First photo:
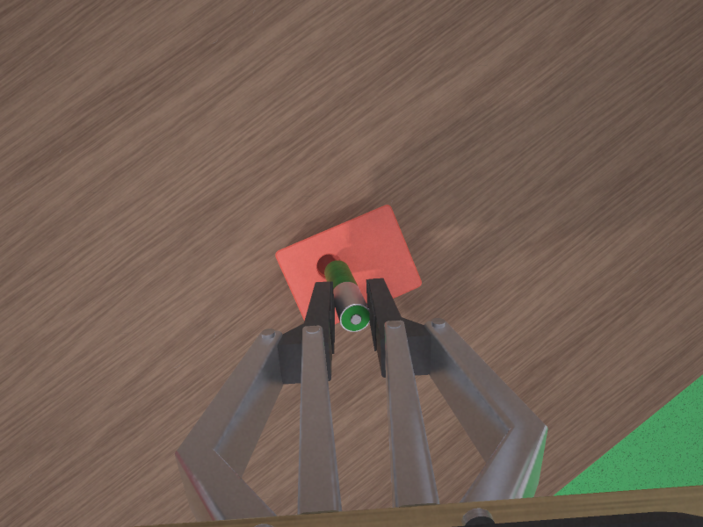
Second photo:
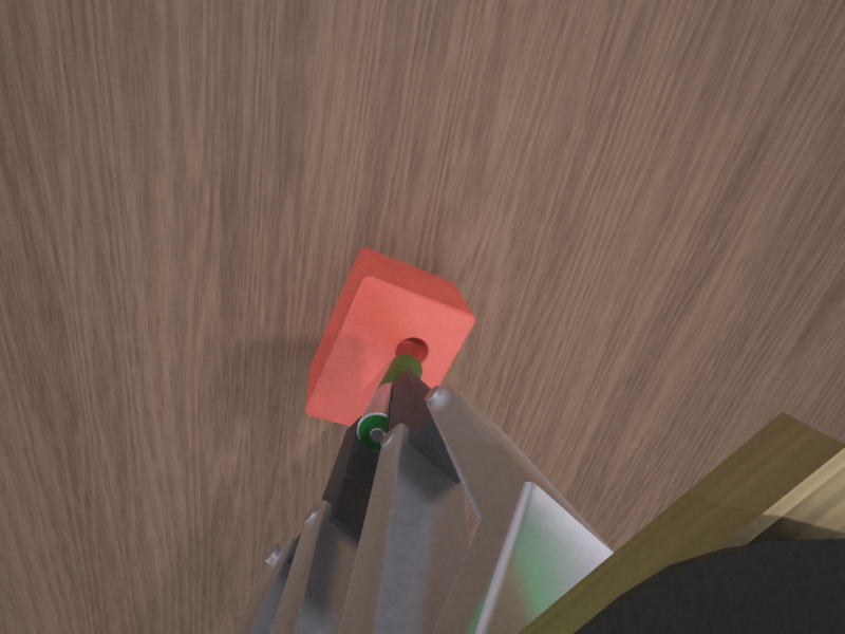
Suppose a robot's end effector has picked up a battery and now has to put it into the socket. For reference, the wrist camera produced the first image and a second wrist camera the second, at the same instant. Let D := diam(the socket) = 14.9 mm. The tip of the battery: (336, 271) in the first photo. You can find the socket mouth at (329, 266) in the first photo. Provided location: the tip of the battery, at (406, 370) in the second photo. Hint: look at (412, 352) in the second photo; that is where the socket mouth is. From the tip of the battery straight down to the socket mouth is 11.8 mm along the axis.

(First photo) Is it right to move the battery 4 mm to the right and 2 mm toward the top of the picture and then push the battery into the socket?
No. That move goes the wrong way. Swing the battery's tail end 6° to the left and 19° toward the top of the picture, pivoting on its tip. Shift the battery 4 mm to the left and 2 mm toward the top of the picture. Then push it straight in.
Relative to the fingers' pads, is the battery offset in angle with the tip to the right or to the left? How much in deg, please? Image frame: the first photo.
9° left
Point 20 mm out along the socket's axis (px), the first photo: (330, 269)
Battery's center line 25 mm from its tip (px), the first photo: (345, 292)
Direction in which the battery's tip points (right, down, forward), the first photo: [-0.20, -0.39, 0.90]
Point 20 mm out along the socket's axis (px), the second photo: (419, 378)
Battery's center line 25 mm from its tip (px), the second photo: (394, 397)
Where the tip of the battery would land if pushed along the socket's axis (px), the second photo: (402, 355)
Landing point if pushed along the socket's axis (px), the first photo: (335, 269)
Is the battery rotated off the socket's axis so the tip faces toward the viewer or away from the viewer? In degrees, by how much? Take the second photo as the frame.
14° away
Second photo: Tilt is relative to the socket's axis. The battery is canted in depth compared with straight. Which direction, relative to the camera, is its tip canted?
Away from the camera
